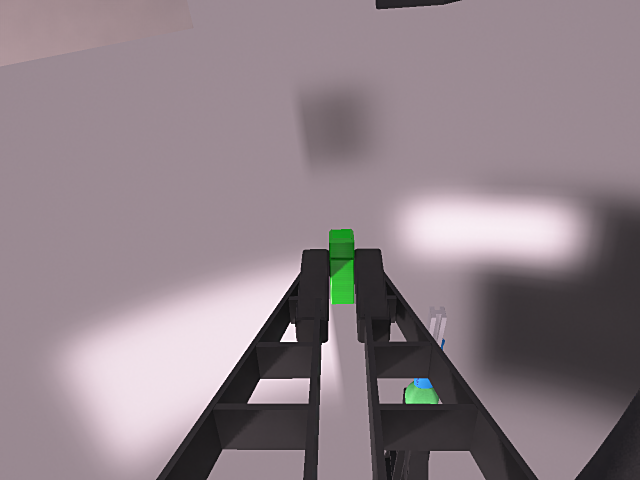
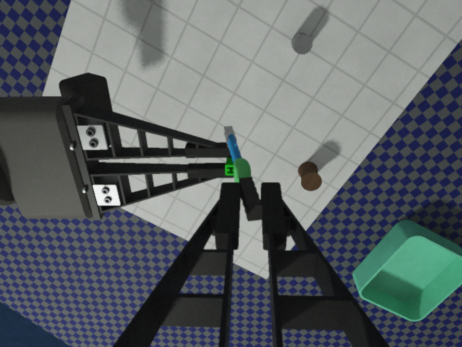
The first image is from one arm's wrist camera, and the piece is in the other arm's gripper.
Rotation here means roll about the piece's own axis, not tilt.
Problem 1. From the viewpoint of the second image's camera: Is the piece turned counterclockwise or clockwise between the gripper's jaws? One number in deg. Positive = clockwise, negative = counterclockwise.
0
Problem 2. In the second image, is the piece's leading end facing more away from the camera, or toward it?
Away
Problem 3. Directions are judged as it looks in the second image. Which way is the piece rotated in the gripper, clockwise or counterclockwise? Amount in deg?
0°
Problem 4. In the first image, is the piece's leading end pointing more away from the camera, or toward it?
Toward
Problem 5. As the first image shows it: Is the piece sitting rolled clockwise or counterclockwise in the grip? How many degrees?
0°
